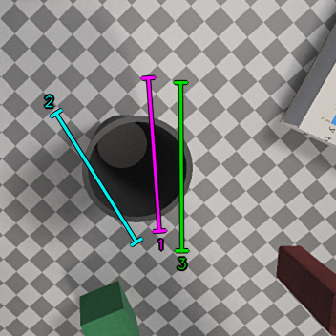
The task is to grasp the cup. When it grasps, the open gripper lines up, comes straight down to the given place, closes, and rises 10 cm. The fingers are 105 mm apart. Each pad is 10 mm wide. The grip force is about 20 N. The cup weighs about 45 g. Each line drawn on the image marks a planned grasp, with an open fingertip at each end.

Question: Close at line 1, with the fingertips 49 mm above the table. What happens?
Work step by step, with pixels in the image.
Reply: Open fingertips: [148, 77] and [159, 231]
Way in: clear.
The fingers overlap it by 28 mm from their tips.
Width at the pads: 60 mm
Once gripped, the pads press on it about 20° from head-on.
Weight: about 45 g
Center of mass: [127, 154], 16 mm horizontally from the middle of where it's gripped
The pads can hold that.
Answer: It's held firmly, and lifts cleanly.
